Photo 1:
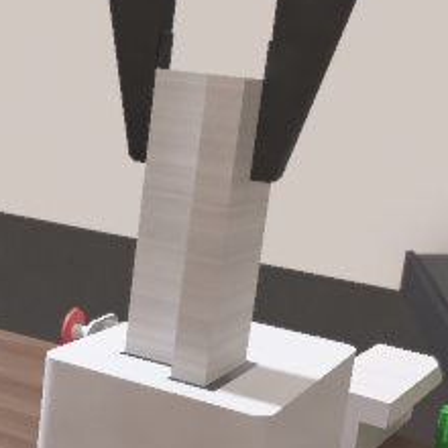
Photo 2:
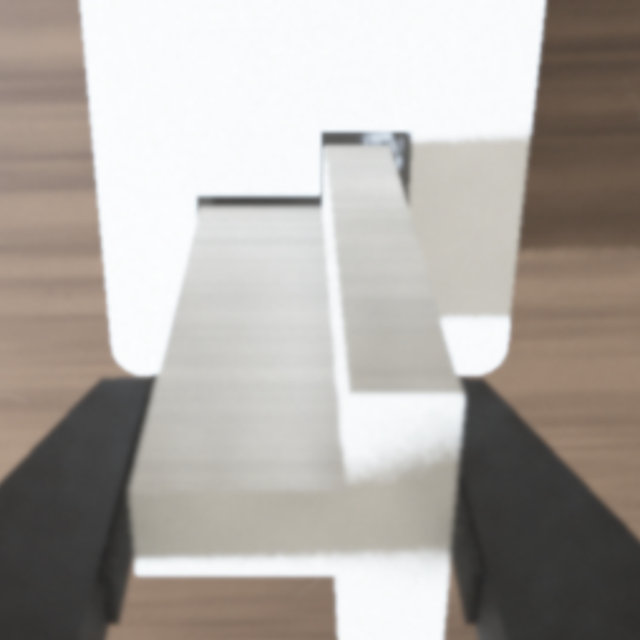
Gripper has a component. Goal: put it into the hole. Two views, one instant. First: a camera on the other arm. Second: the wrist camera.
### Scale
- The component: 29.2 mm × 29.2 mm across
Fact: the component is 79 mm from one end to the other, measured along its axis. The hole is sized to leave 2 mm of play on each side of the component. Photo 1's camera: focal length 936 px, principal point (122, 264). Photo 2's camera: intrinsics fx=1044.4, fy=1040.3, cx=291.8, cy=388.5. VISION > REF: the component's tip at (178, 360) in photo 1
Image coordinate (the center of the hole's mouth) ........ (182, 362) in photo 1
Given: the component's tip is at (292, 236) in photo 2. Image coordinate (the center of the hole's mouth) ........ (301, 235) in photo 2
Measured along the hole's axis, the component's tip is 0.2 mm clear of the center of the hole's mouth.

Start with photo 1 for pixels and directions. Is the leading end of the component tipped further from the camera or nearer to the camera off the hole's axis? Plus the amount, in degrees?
further, 0.1 degrees
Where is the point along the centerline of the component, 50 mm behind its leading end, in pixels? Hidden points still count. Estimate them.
(200, 182)
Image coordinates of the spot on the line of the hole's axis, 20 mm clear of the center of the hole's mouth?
(191, 292)
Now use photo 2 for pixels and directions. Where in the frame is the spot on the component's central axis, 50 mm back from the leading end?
(292, 386)
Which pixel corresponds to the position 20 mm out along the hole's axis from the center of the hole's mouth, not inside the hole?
(303, 284)
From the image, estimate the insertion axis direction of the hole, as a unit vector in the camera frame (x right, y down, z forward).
[0.00, -0.48, 0.88]
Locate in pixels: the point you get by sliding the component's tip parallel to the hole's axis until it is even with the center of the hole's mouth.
(292, 235)
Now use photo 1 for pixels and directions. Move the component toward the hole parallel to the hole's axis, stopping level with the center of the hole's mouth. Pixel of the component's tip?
(178, 361)
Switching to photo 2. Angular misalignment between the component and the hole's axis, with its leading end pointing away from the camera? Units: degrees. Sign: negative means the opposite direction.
-0.1
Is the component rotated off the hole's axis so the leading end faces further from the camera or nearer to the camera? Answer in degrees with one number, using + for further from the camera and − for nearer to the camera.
-0.1
